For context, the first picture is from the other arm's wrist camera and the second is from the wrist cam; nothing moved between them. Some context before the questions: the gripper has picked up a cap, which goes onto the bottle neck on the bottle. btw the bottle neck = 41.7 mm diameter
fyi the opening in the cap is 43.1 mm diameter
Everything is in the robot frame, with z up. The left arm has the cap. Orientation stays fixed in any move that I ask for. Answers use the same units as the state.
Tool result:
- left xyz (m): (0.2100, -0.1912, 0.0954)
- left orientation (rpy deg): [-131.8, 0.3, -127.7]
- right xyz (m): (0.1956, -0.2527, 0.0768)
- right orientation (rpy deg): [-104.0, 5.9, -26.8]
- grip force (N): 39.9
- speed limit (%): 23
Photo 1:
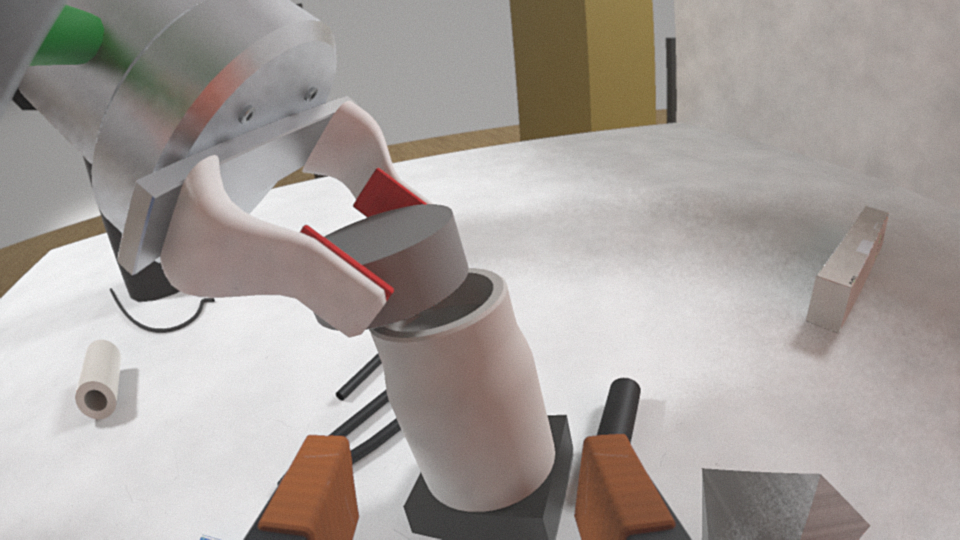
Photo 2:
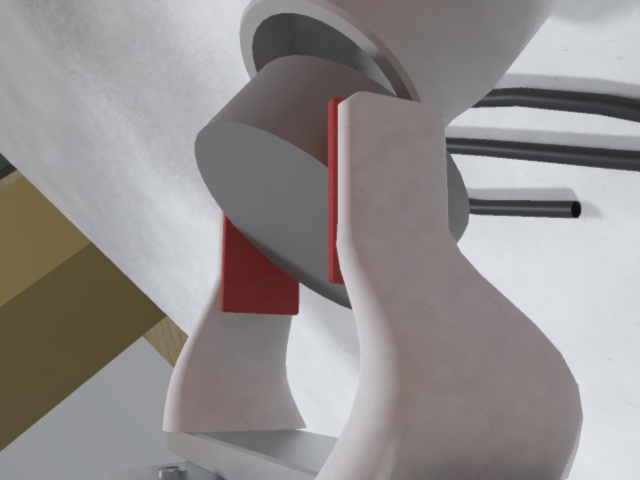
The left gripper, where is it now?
(0.2100, -0.1912, 0.0954)

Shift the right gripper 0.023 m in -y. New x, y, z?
(0.1956, -0.2757, 0.0768)
